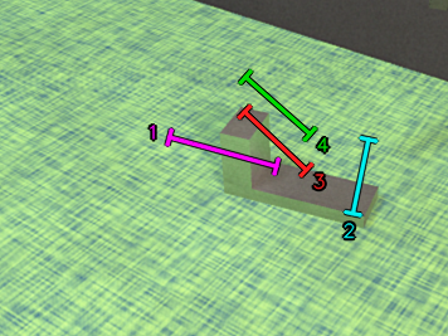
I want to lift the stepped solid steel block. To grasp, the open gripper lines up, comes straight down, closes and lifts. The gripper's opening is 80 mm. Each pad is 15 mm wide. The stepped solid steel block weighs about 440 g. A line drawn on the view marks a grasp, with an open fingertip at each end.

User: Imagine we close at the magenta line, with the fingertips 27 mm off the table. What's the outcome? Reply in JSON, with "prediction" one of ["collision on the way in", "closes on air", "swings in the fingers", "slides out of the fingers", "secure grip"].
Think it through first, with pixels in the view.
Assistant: Open fingertips: (169, 137) and (276, 166)
Way in: clear.
The fingers overlap it by 22 mm from their tips.
Width at the pads: 20 mm
Once gripped, the pads press on it head-on.
Weight: about 440 g
Center of mass: (275, 170), 22 mm horizontally from the middle of where it's gripped
The pads can hold that.
Answer: {"prediction": "secure grip"}
